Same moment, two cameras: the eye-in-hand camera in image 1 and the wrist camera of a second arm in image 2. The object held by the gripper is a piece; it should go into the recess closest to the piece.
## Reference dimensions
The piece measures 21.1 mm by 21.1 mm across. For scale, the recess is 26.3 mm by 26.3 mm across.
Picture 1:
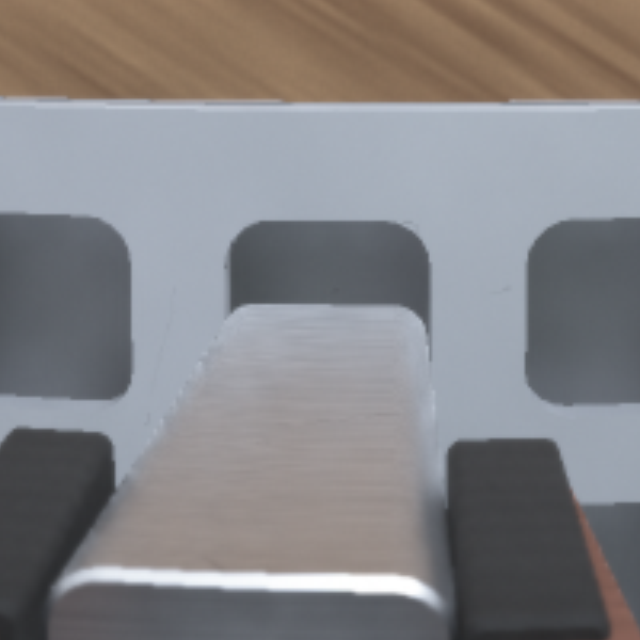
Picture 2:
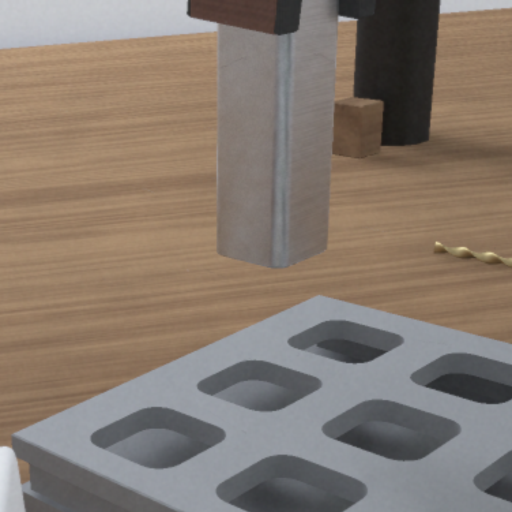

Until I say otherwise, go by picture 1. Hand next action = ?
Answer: It's lined up and straight, so slide it straight in.
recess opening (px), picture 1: [327, 321]
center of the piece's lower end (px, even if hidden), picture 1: [324, 402]
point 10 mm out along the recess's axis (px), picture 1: [323, 336]
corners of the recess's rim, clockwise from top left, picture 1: [224, 219], [430, 220], [429, 419], [226, 417]
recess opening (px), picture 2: [259, 384]
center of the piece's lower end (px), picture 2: [271, 251]
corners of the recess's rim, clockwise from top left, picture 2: [186, 387], [250, 356], [332, 382], [268, 416]
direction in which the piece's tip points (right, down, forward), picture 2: [0.05, 0.91, 0.42]
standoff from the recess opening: 35.7 mm
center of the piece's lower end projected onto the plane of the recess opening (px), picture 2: [268, 384]
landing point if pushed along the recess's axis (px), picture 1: [338, 334]
